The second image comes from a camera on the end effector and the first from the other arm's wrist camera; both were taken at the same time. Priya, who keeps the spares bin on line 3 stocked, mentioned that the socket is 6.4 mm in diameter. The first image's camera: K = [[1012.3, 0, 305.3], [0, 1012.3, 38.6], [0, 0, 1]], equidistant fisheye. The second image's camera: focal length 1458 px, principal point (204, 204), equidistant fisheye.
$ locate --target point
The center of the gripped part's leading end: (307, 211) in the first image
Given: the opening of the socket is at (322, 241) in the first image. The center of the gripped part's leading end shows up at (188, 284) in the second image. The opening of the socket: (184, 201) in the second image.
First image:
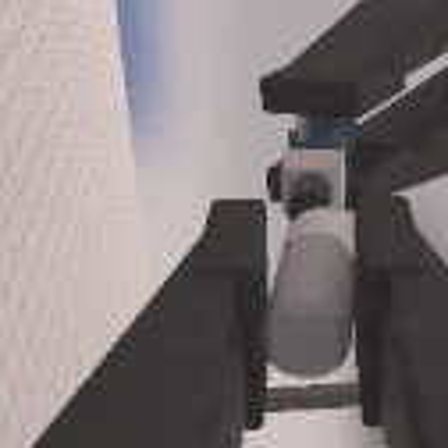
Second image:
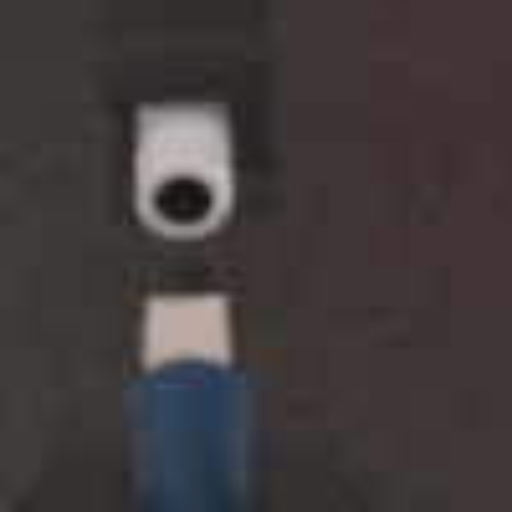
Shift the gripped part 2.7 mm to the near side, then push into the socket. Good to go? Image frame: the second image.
Yes. It's already straight, so go ahead.
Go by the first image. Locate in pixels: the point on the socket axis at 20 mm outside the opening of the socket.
(331, 188)
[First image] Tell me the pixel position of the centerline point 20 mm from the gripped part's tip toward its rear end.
(318, 165)
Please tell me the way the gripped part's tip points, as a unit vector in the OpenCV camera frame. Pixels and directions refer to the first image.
[-0.08, 0.19, -0.98]
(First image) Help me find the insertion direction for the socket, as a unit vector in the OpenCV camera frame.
[-0.08, 0.19, -0.98]
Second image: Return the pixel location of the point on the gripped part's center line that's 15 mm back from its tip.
(189, 389)
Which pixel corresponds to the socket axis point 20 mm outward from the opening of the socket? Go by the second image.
(185, 327)
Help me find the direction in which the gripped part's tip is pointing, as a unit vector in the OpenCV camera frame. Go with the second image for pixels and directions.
[-0.02, -0.56, 0.83]
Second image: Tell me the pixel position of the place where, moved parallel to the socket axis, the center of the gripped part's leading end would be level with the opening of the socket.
(187, 223)
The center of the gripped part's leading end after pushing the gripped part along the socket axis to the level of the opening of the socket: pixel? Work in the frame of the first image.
(301, 239)
